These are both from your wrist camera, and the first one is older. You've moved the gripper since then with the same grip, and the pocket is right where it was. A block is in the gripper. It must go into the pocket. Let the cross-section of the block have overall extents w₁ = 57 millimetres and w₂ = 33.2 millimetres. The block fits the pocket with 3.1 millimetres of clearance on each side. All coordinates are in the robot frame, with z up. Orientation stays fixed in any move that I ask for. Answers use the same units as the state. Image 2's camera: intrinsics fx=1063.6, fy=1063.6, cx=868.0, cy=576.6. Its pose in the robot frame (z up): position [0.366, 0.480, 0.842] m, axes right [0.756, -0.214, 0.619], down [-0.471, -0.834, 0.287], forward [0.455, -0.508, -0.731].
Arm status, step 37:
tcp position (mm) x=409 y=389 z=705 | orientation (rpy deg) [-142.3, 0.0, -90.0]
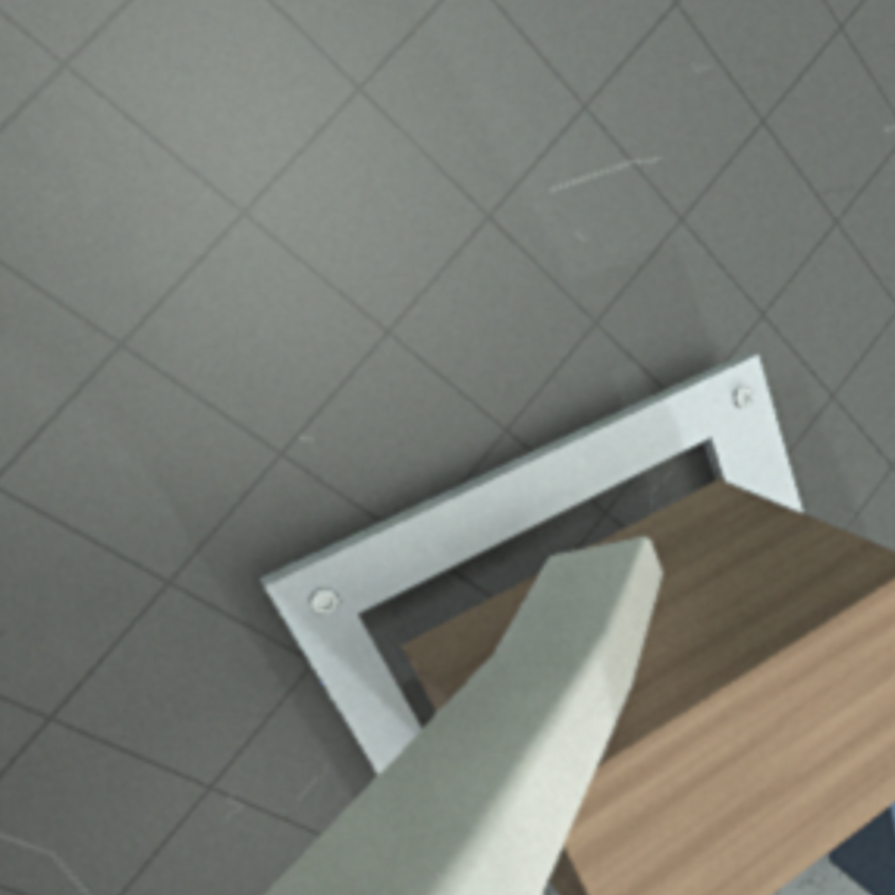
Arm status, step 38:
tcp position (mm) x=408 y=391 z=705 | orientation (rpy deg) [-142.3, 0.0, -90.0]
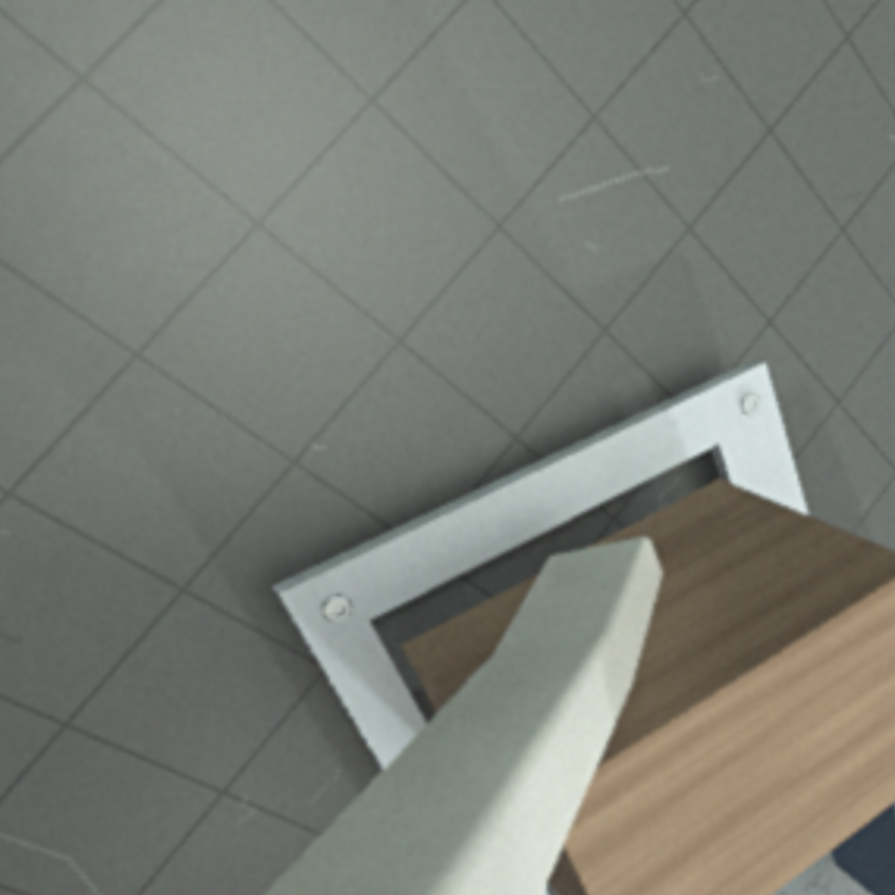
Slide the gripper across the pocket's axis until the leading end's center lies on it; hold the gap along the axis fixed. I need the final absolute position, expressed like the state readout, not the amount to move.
x=409 y=391 z=705
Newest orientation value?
[-142.3, 0.0, -90.0]
